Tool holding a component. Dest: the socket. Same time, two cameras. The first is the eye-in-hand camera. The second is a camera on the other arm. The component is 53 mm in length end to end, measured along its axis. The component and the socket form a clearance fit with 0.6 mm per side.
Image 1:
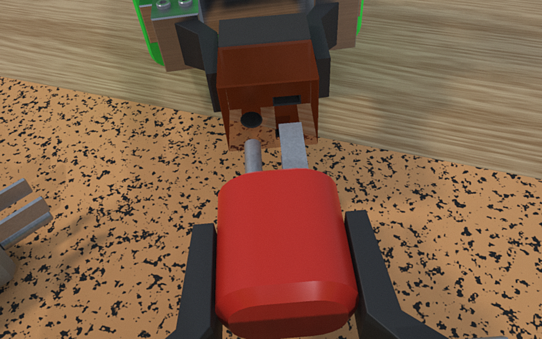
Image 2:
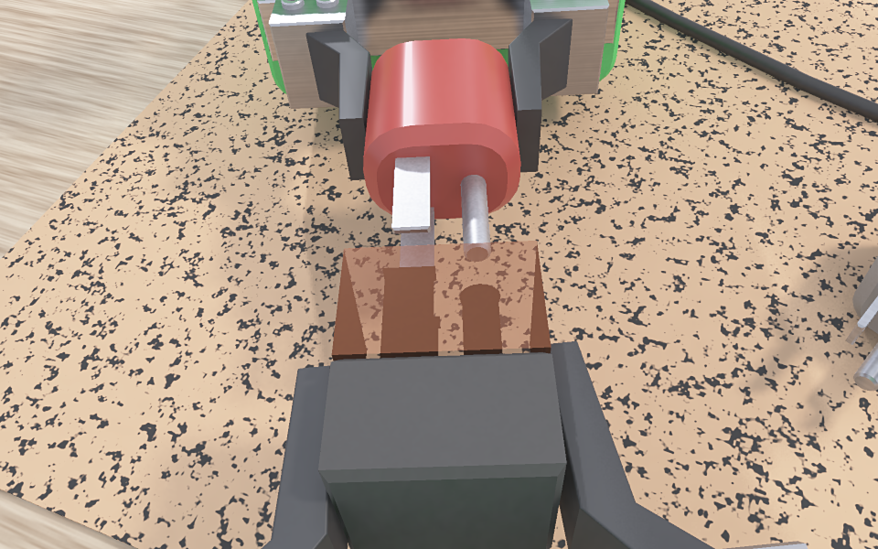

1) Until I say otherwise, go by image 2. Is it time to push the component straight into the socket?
Yes. It's lined up and straight, so slide it straight in.

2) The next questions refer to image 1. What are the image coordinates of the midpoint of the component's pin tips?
(272, 141)

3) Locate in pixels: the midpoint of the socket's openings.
(270, 118)

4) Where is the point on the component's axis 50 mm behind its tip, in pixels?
(287, 309)

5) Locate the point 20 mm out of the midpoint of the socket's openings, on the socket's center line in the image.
(274, 167)

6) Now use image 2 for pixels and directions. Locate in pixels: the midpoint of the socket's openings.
(444, 298)

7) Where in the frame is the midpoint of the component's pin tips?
(443, 255)

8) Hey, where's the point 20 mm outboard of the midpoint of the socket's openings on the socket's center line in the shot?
(443, 213)

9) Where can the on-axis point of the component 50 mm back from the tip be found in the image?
(440, 89)

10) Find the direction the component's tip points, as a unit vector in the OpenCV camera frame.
[0.01, 0.75, -0.66]

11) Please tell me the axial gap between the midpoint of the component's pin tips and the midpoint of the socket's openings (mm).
9.7 mm

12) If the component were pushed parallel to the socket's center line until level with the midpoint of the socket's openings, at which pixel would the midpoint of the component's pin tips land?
(444, 299)

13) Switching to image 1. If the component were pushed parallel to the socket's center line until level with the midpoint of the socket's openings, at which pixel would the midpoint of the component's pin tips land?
(270, 118)
